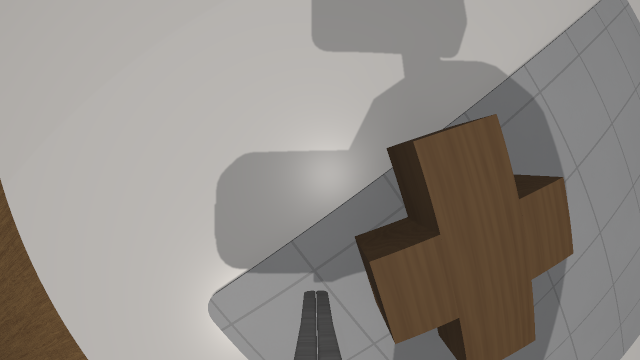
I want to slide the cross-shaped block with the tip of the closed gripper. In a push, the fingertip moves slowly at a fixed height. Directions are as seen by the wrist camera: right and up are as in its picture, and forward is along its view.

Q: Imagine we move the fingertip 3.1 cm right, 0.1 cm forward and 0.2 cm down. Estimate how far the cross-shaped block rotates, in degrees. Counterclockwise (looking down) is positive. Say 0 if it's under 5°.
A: 11

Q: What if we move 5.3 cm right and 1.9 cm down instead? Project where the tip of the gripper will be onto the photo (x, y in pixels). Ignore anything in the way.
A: [459, 336]

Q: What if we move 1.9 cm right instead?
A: [372, 297]

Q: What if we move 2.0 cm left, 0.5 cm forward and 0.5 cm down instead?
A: [259, 305]
